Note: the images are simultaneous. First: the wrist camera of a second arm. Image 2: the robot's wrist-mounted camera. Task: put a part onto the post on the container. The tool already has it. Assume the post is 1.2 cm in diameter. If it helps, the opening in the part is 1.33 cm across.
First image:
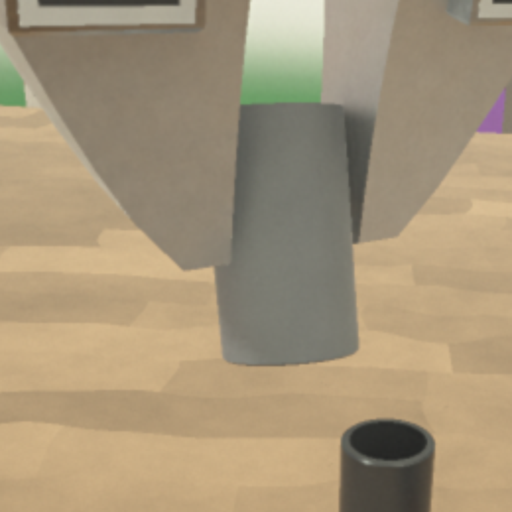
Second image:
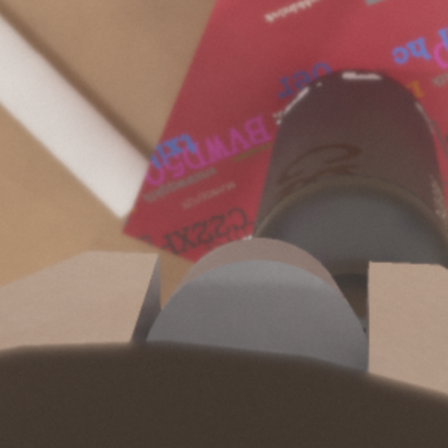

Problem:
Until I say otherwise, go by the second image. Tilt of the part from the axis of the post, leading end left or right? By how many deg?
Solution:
3 degrees left
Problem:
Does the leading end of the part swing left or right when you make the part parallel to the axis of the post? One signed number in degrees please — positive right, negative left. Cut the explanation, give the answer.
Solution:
3
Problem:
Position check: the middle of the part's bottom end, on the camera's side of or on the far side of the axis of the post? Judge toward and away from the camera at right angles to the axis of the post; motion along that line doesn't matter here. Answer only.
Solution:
Camera's side
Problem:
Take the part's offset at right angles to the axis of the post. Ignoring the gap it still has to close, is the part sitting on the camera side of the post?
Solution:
Yes
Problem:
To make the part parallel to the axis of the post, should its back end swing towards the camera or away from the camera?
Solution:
Away
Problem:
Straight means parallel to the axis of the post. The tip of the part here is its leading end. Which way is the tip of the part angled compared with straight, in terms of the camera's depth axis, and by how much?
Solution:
Away from the camera, 17°
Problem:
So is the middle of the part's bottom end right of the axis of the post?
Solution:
No
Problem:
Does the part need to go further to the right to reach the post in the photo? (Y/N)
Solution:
Y
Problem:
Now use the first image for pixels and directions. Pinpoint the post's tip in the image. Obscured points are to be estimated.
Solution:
(388, 440)
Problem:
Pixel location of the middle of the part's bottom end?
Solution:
(291, 354)
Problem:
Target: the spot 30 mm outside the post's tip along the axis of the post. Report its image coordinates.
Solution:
(399, 207)
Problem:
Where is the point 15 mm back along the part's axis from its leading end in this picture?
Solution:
(281, 229)
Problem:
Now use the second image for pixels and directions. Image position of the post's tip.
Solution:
(349, 370)
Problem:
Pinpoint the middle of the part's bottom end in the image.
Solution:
(257, 326)
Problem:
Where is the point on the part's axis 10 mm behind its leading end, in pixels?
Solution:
(257, 340)
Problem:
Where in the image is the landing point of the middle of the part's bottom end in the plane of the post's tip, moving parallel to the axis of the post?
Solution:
(265, 286)
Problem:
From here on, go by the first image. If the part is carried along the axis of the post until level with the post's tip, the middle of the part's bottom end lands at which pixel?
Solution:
(291, 426)
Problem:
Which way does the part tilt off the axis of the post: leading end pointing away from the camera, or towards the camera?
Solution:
Towards
